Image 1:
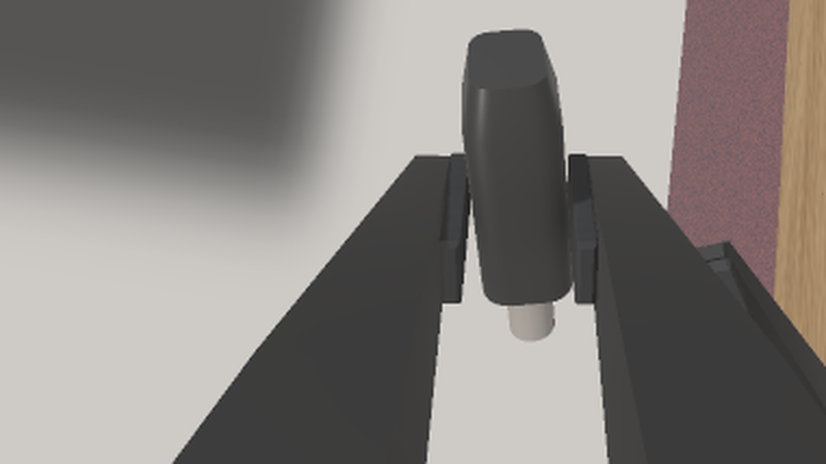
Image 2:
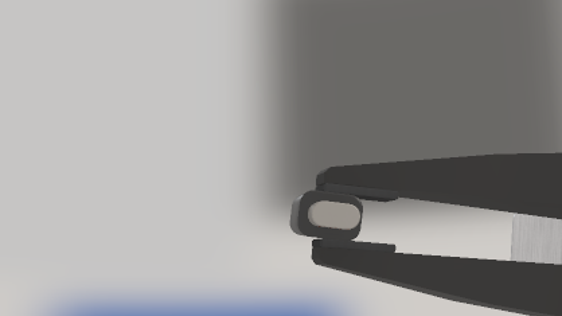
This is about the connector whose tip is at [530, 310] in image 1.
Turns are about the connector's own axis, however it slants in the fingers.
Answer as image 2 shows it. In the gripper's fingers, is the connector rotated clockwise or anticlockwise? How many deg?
clockwise, 3 deg

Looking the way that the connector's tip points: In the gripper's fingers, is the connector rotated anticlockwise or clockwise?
anticlockwise

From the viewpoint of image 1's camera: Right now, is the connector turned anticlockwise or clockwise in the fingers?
anticlockwise
